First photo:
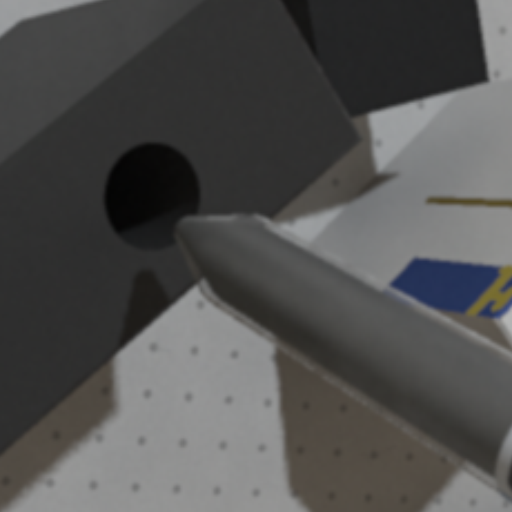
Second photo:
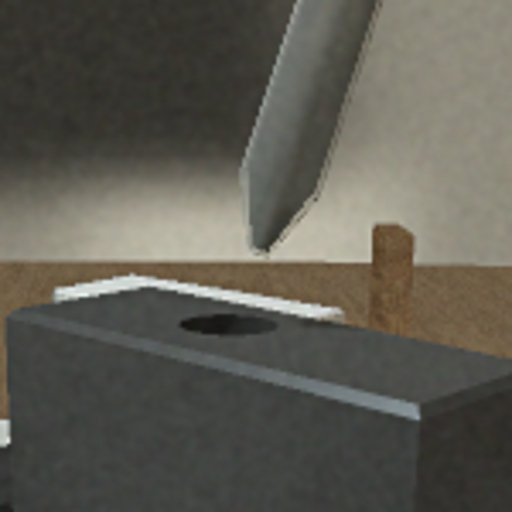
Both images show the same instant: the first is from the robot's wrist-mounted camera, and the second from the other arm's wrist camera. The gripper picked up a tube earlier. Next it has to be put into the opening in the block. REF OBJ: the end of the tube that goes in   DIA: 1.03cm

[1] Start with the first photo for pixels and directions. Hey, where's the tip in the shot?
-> (183, 228)
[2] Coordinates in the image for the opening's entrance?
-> (152, 196)
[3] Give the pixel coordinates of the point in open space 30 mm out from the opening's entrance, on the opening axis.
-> (308, 205)
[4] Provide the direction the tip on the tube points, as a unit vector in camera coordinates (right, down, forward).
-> [-0.46, -0.39, 0.80]
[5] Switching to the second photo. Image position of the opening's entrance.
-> (228, 324)
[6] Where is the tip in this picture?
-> (257, 255)
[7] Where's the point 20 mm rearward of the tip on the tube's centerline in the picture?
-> (306, 103)
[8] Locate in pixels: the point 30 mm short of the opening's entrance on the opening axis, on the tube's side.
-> (233, 82)
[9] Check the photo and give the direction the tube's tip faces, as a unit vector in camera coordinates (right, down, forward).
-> [-0.30, 0.95, 0.08]
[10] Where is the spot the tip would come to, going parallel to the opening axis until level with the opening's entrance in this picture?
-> (255, 325)
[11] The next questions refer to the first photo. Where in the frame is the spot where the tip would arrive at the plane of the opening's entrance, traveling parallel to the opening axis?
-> (144, 224)
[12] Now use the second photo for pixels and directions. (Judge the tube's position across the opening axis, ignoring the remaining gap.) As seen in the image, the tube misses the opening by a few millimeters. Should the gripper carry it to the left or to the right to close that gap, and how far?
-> To the left, 3.3 mm
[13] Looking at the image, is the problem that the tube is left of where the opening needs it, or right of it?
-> It's right of it.
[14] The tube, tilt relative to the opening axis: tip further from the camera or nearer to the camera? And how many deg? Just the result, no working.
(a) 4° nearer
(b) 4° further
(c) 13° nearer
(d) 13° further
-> c
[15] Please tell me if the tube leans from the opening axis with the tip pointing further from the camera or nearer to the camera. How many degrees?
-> 13° nearer
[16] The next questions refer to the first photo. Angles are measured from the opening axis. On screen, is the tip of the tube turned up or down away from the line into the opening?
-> up
